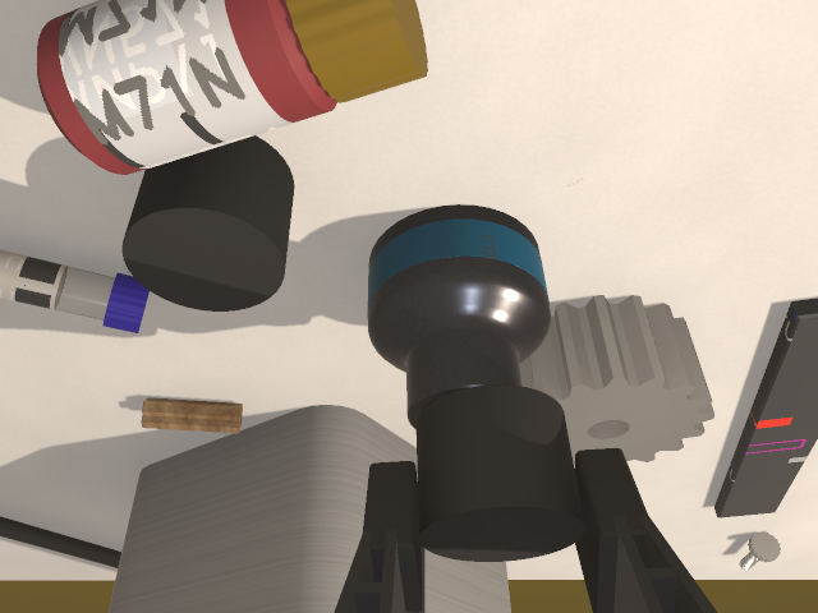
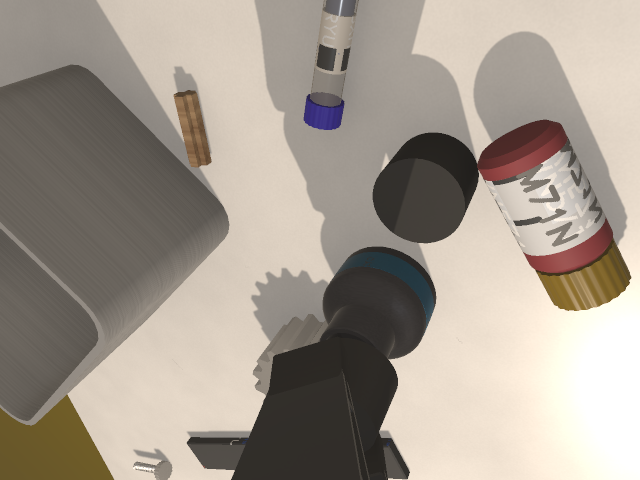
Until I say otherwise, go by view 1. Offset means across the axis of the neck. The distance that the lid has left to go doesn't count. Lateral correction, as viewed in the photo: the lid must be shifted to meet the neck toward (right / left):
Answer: Left
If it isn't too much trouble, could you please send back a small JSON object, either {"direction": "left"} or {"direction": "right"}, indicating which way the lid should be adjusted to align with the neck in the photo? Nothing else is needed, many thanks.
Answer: {"direction": "left"}
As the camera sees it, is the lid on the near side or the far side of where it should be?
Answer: the near side
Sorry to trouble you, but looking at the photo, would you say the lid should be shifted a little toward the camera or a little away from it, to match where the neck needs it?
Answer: away
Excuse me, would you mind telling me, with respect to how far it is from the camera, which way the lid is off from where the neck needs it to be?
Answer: Too near the camera
